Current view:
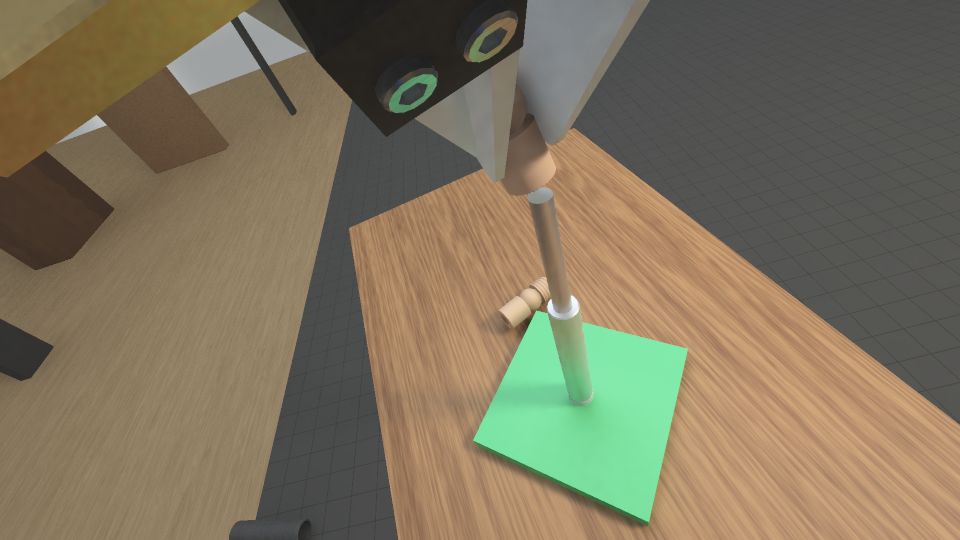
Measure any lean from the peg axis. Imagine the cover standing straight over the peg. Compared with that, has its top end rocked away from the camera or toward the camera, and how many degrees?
Away from the camera, 7.0 degrees.
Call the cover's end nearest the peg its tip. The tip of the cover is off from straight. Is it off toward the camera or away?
toward
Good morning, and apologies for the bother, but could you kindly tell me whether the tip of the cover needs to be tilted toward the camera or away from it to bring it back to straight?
Away
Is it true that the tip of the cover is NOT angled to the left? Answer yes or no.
yes
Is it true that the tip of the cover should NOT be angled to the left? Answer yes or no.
no
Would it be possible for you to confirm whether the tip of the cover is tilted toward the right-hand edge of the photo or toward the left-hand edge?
It is tilted toward the right-hand edge.
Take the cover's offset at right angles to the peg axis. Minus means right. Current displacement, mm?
2 mm
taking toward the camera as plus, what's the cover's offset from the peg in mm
+1 mm
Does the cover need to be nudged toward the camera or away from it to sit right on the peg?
Away from it
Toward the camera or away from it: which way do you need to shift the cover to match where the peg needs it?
Away
